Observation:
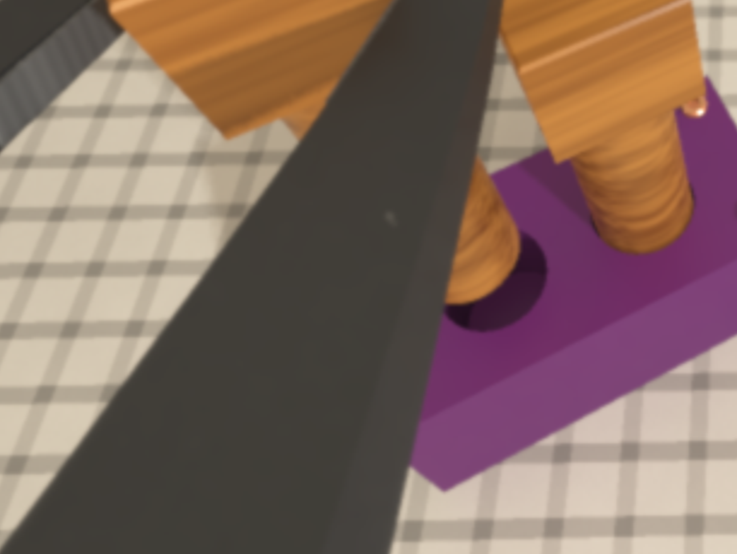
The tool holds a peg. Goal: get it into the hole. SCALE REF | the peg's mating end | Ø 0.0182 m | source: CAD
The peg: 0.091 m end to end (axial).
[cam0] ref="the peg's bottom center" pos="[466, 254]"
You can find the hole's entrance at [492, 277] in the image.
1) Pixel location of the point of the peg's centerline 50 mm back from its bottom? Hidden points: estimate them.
[364, 98]
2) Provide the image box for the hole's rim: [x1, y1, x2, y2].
[437, 227, 547, 331]
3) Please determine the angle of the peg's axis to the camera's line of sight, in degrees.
29 deg
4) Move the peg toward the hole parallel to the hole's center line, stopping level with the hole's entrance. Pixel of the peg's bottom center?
[484, 281]
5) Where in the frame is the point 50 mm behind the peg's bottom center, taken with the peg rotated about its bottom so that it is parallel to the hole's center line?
[364, 98]
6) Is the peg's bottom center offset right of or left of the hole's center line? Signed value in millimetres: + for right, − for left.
-1.3
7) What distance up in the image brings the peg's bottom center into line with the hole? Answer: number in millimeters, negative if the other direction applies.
0.6
